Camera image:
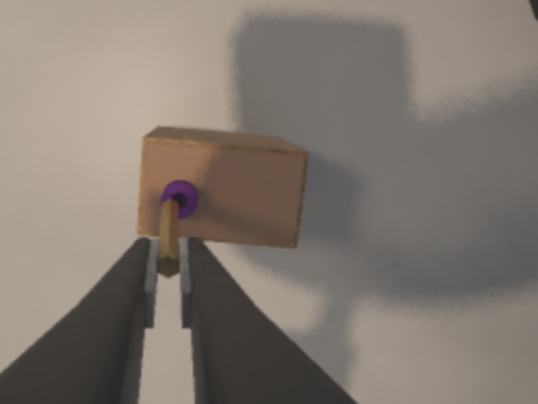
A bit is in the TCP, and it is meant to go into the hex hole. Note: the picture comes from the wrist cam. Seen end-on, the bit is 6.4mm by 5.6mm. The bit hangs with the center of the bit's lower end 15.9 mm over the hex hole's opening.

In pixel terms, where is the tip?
(170, 207)
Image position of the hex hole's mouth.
(179, 201)
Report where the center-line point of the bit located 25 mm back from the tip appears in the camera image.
(169, 223)
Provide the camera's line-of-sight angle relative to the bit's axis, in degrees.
12°
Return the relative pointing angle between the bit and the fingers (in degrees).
0°
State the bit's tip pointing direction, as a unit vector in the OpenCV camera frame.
[0.00, -0.26, 0.97]
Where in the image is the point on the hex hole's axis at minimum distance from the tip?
(177, 210)
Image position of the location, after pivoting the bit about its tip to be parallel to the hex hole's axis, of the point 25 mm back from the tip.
(165, 223)
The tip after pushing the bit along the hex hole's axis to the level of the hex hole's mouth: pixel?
(172, 198)
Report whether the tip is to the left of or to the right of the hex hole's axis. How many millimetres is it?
Left, 3 mm
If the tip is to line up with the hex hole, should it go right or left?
Right
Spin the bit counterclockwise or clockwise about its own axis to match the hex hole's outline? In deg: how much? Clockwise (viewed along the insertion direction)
Clockwise, 4°
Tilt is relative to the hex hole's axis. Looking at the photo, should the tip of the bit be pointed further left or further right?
It should be pointed further right.
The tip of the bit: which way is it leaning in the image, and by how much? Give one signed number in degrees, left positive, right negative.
3°
